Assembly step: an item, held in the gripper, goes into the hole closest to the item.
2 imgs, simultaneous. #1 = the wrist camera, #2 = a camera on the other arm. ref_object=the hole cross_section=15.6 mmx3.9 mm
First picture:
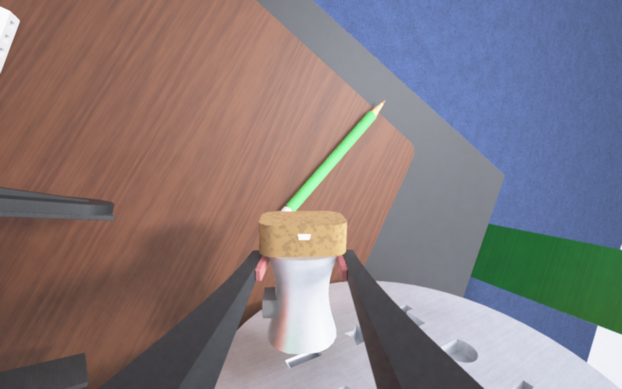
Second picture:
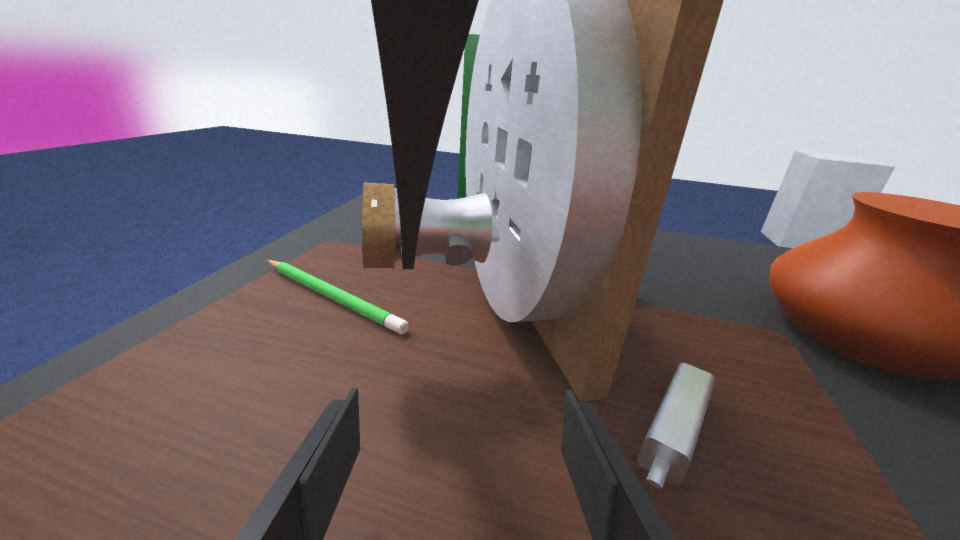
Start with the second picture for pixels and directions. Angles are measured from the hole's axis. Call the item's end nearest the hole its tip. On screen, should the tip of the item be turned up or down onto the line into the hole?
up

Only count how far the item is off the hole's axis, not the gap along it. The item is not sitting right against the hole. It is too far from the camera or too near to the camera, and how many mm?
Too near to the camera, by 1.9 mm.

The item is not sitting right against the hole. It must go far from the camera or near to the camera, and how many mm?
Far from the camera, by 1.9 mm.
